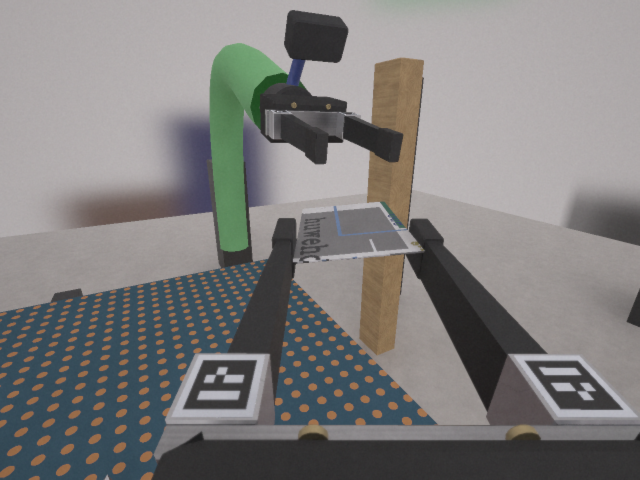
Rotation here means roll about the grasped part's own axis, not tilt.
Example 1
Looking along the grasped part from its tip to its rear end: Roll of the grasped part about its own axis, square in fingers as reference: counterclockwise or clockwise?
Clockwise
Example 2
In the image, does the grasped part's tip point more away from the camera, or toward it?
Away
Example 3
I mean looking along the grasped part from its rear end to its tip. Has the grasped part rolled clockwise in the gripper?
No
